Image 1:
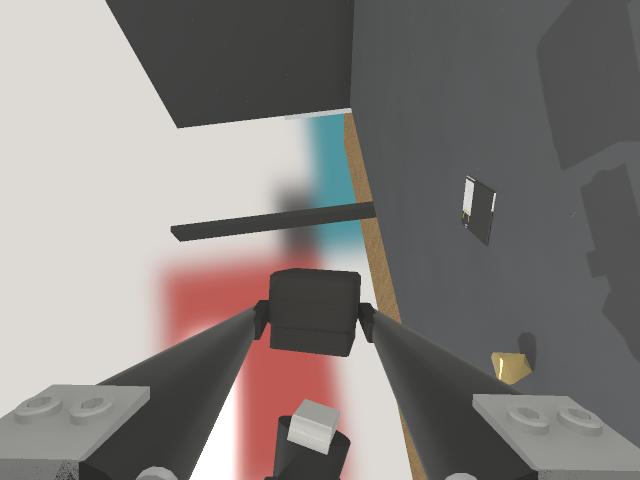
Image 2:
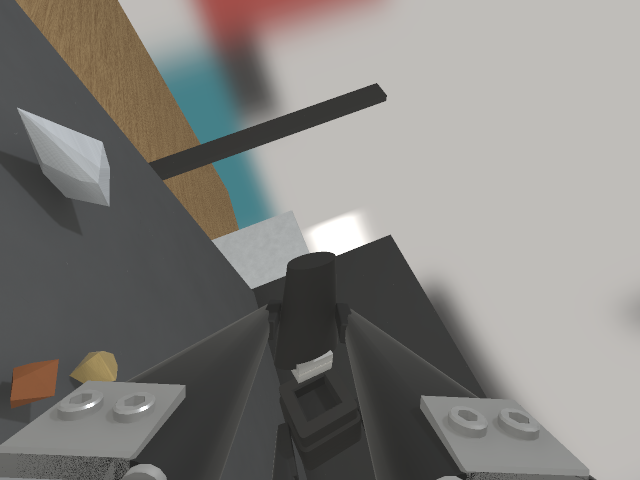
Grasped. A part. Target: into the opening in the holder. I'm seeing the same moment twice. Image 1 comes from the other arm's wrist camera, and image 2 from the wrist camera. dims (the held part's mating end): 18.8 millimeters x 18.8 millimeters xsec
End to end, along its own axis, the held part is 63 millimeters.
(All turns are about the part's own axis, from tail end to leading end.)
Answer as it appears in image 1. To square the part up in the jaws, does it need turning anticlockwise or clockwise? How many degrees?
Anticlockwise, 31°
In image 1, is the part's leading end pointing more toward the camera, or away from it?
Toward
